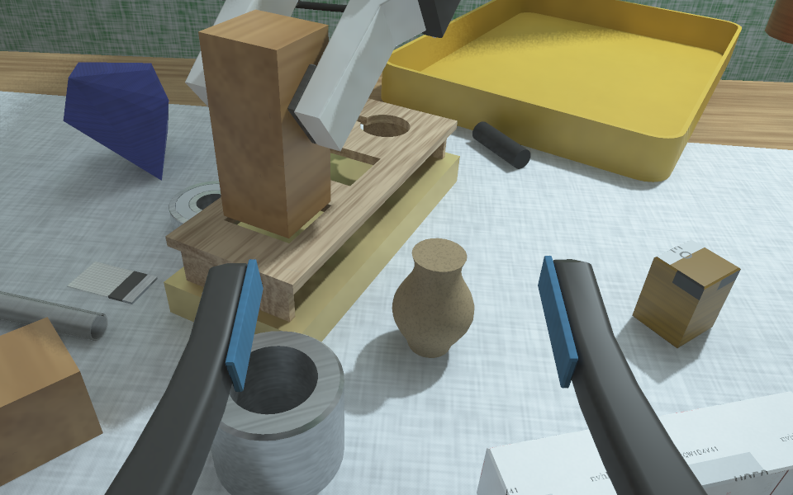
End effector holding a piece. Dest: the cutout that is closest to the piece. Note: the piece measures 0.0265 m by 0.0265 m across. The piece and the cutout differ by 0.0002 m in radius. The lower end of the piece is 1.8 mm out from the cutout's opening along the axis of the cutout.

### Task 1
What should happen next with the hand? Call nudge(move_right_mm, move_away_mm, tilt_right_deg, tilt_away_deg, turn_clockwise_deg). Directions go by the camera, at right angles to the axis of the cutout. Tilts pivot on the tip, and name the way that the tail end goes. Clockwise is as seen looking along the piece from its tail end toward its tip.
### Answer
nudge(0.0, 0.0, 0, 0, 0)
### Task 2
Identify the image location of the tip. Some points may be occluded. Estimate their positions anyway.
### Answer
[278, 208]
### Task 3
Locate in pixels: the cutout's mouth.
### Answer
[279, 212]
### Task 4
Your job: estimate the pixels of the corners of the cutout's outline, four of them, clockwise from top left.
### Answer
[223, 220], [269, 185], [331, 205], [289, 243]
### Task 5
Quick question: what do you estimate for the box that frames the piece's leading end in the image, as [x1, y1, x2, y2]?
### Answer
[223, 181, 330, 238]
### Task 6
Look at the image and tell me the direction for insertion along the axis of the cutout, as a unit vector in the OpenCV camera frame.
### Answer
[-0.05, 0.80, 0.60]
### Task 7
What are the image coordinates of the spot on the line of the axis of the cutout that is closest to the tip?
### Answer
[278, 208]
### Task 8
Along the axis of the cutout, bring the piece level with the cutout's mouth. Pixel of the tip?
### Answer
[279, 212]
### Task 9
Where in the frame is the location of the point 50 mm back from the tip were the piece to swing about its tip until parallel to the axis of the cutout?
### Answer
[268, 69]
